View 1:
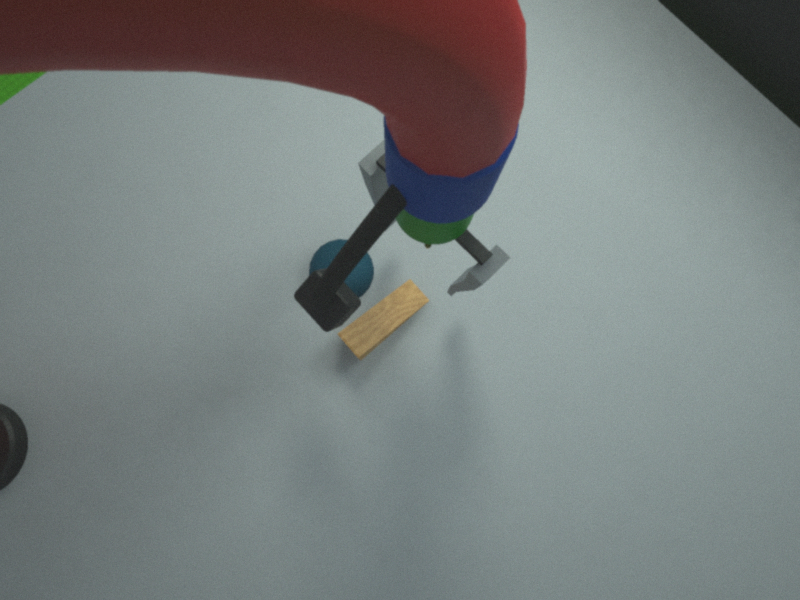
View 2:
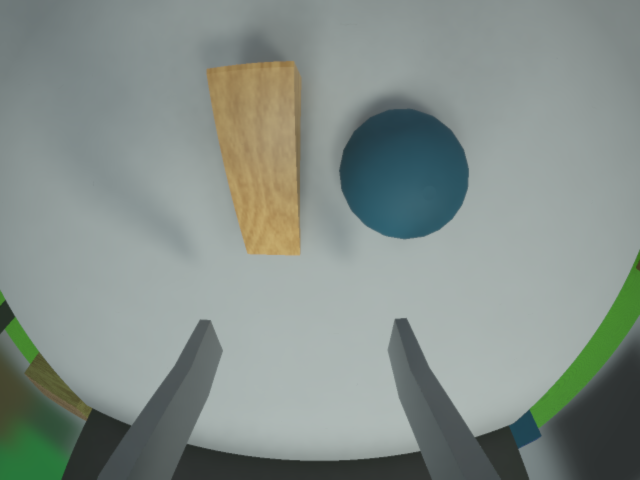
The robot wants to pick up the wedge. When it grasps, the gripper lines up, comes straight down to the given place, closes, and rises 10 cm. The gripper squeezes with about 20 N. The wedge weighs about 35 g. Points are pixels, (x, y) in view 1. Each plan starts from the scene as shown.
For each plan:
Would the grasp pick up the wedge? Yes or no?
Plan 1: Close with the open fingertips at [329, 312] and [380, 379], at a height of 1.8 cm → Yes
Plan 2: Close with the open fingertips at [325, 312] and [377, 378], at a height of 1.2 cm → Yes
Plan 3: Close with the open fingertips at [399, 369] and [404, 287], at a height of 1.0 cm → No
